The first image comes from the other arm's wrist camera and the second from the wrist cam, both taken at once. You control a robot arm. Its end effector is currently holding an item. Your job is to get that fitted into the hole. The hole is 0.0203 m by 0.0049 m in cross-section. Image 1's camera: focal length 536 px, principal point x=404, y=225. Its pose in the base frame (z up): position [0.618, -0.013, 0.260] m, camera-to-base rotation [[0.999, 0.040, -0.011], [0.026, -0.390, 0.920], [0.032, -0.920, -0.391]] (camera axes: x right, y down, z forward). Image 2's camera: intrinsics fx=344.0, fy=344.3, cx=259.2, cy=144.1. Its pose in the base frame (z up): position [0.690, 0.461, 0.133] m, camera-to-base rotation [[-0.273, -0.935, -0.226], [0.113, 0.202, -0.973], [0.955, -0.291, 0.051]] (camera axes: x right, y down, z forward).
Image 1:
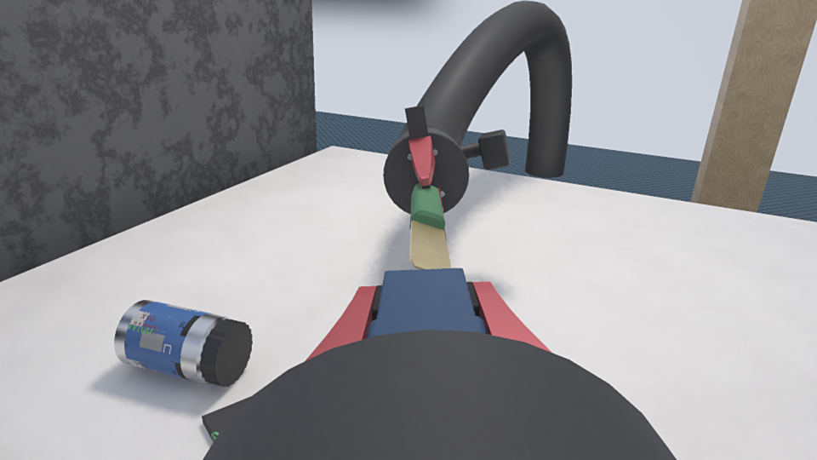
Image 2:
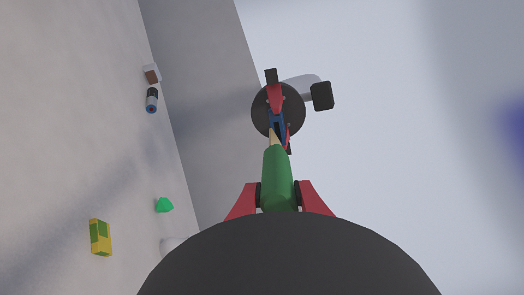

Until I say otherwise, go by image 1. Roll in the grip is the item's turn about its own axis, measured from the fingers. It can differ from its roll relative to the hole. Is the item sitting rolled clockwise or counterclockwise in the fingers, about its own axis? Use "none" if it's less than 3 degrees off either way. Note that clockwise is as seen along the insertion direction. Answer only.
Counterclockwise
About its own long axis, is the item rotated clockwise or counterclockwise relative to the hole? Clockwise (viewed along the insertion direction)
Counterclockwise
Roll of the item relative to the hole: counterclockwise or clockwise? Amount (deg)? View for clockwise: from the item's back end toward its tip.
Counterclockwise, 21 degrees
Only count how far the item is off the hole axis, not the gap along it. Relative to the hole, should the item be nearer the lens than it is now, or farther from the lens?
Nearer
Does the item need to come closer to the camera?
Yes.
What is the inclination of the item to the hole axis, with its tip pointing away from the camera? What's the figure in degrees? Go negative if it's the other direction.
0
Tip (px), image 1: x=431, y=271
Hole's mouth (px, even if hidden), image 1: x=424, y=285
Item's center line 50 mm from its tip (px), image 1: x=428, y=236
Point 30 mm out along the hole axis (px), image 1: x=423, y=258
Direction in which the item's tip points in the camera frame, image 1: [-0.02, 0.25, -0.97]
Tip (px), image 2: x=275, y=134
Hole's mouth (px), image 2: x=277, y=132
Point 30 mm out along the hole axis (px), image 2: x=278, y=139
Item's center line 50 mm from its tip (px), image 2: x=276, y=149
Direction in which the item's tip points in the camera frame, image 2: [0.03, -0.24, 0.97]
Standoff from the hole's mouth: 1.95 cm
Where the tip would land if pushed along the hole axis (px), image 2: x=275, y=129
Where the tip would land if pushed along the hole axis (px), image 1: x=432, y=290
